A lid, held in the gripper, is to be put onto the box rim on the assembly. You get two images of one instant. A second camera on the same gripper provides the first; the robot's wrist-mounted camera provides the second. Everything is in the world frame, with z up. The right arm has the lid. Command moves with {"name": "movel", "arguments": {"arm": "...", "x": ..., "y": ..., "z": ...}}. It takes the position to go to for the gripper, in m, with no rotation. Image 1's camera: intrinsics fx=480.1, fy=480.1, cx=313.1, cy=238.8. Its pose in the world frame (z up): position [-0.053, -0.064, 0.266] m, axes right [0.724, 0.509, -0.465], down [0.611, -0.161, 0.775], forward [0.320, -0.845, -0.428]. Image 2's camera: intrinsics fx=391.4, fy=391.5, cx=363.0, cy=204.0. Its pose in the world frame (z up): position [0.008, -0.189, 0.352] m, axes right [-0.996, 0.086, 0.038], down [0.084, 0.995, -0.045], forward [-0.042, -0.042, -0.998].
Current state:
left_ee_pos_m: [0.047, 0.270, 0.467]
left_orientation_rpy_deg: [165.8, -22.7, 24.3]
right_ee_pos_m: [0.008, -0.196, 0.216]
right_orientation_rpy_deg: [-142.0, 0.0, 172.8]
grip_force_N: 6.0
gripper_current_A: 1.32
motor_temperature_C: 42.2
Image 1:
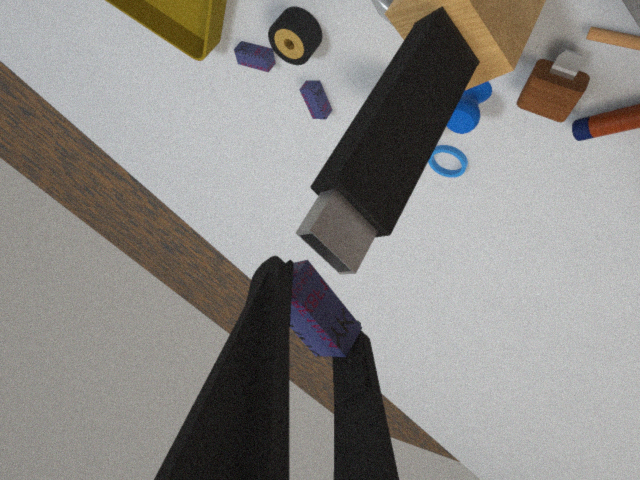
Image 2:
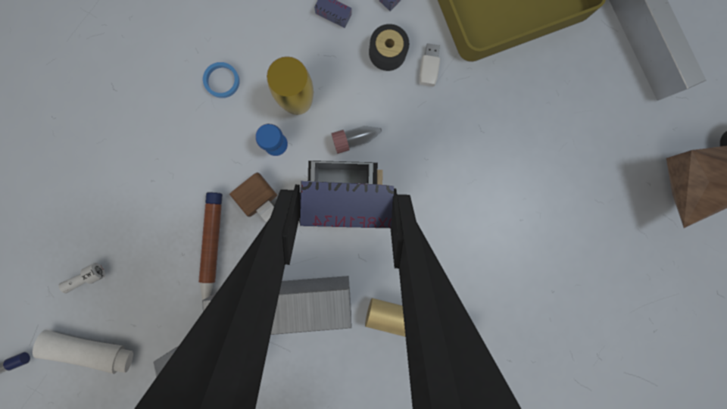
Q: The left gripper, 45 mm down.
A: {"name": "movel", "arguments": {"arm": "left", "x": 0.047, "y": 0.270, "z": 0.422}}
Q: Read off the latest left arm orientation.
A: [165.8, -22.7, 24.3]
